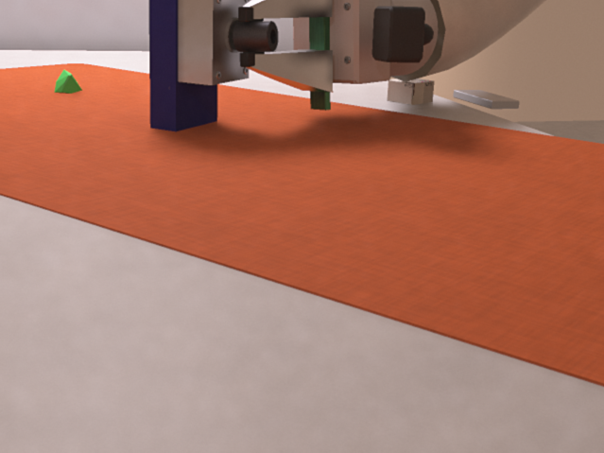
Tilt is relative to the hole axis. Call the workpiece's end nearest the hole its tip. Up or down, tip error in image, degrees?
Down 5°
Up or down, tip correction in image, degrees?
Up 5°
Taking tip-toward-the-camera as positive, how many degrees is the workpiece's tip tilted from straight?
6 degrees
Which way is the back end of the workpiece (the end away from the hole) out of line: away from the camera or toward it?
Away from the camera
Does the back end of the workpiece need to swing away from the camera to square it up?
No
